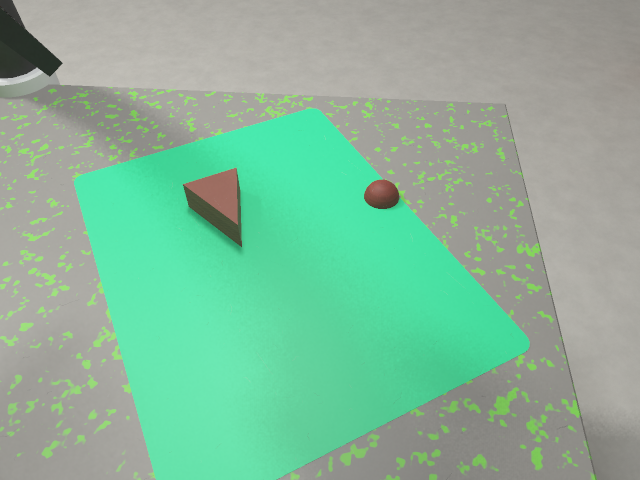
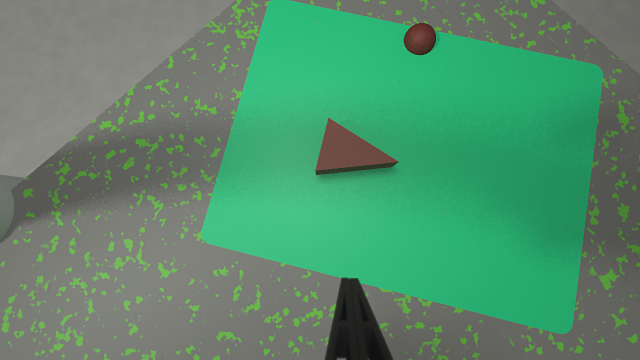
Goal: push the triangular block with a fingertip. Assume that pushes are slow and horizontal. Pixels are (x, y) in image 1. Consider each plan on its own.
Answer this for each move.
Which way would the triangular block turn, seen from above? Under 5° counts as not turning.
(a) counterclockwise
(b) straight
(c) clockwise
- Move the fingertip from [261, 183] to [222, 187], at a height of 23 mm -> a
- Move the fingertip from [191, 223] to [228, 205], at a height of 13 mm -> a
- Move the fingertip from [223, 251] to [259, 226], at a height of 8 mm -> a
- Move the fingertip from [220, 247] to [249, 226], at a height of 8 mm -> a
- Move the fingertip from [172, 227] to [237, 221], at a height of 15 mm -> a
